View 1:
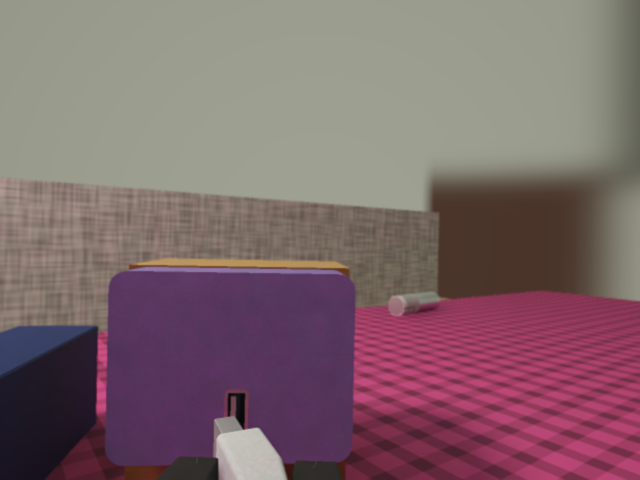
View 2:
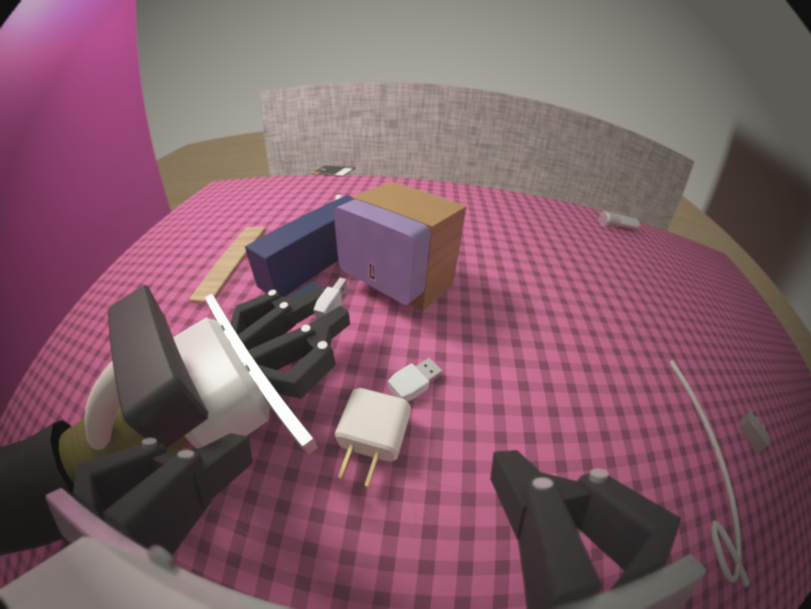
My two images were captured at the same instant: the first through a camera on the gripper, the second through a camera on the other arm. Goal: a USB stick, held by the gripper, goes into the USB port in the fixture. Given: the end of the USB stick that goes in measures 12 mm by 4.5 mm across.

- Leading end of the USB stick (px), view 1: [223, 444]
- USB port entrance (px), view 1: [236, 415]
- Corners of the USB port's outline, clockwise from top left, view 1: [227, 392], [245, 392], [244, 437], [226, 437]
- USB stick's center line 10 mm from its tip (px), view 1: [235, 467]
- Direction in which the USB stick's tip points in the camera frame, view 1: [-0.42, -0.02, 0.91]
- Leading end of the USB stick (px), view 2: [344, 285]
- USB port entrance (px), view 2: [372, 271]
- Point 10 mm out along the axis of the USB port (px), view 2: [361, 278]
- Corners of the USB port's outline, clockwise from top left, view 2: [369, 262], [374, 265], [374, 280], [369, 277]
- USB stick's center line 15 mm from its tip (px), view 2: [333, 301]
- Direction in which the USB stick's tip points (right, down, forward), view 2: [0.30, -0.66, 0.68]
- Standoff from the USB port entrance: 25.6 mm
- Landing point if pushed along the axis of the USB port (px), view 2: [372, 267]
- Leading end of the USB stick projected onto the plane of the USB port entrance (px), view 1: [237, 401]
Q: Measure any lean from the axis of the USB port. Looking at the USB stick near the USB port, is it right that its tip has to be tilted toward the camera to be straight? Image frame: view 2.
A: Yes
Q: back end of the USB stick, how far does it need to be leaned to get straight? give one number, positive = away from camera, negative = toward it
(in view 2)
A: +14°
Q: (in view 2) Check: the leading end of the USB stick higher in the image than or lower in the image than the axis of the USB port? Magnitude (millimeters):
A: 2.4 mm higher
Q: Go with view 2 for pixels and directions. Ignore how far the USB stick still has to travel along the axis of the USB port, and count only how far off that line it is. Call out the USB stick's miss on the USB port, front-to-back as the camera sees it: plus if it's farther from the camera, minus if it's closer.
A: -2.8 mm
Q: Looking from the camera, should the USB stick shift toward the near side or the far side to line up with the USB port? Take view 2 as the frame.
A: Far side
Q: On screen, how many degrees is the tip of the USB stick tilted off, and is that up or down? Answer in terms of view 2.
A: 15°, up
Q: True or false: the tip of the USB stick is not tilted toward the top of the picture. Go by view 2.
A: False
